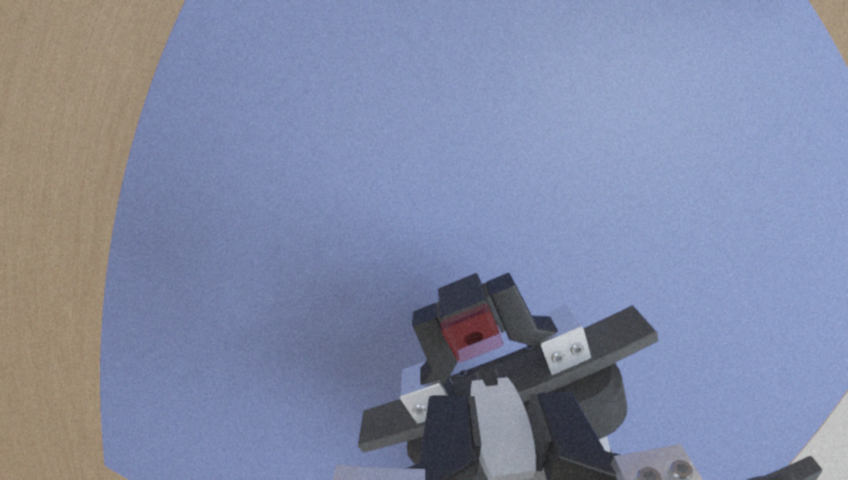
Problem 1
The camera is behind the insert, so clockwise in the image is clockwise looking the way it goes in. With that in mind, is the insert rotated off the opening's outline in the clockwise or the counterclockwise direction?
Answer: It's rotated off in the clockwise direction.
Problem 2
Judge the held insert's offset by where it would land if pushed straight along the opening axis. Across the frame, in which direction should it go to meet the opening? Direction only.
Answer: left
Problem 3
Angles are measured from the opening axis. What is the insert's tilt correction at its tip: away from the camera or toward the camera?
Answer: The tip needs 3° away from the camera.
